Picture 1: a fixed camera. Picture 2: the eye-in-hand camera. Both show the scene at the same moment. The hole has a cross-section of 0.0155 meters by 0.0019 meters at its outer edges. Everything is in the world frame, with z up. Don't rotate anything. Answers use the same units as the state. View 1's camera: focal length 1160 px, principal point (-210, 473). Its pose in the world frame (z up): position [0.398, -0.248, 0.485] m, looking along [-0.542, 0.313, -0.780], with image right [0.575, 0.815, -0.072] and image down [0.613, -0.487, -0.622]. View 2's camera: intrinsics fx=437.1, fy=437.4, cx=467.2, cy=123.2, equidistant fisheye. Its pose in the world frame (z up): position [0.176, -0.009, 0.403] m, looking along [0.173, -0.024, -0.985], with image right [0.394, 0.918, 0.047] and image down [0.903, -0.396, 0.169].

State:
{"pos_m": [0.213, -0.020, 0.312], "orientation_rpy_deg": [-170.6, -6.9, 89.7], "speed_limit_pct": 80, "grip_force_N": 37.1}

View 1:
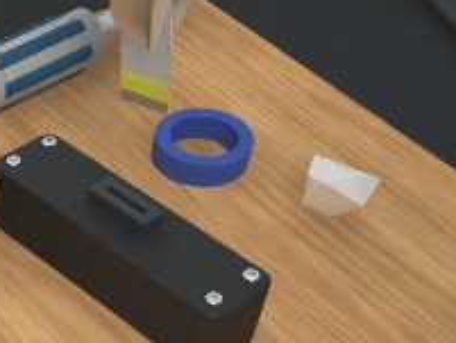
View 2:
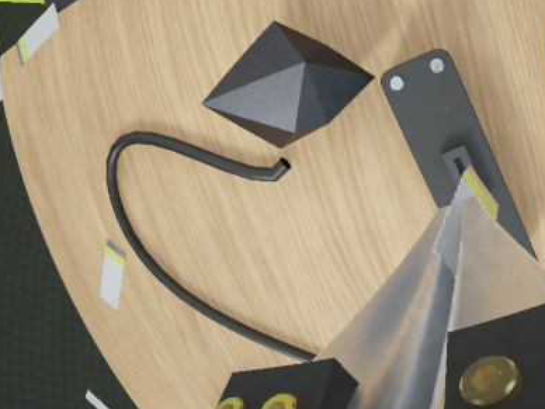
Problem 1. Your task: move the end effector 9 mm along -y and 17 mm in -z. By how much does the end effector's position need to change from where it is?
[0.000, -0.009, -0.017]
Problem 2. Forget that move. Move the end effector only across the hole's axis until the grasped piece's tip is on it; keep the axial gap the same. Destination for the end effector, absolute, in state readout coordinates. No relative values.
[0.217, -0.026, 0.312]
